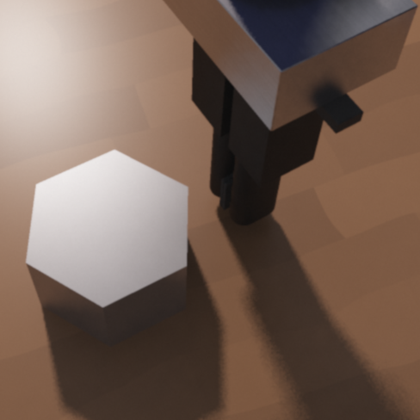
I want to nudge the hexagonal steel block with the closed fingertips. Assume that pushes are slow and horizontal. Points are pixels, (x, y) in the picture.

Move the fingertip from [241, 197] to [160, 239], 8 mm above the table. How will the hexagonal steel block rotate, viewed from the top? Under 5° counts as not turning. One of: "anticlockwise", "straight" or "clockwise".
straight
